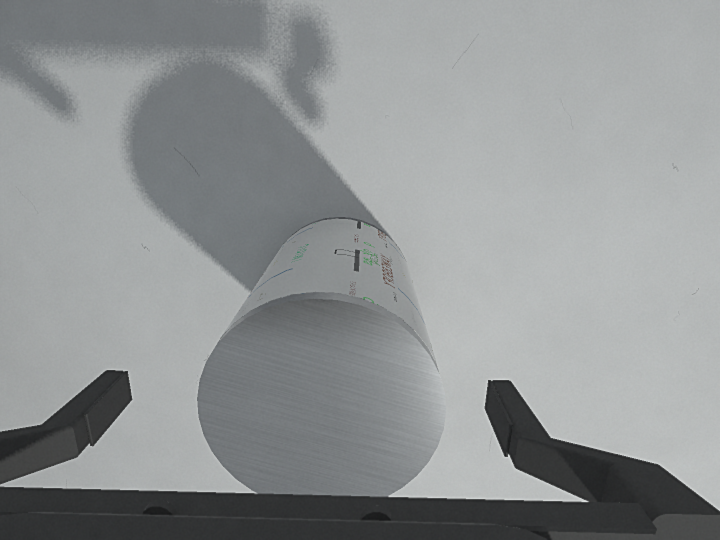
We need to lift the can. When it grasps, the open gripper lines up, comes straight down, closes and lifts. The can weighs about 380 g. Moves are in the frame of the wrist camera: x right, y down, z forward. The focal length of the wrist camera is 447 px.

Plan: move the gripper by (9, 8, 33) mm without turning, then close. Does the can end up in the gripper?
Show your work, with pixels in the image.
Open fingertips: (204, 383) and (484, 390)
Their height above the table: 89 mm
Way in: clear.
The fingers overlap it by 21 mm from their tips.
Width at the pads: 73 mm
Once gripped, the pads press on it head-on.
Weight: about 380 g
Center of mass: (333, 331), 4 mm horizontally from the middle of where it's gripped
The pads can hold that.
Answer: Yes
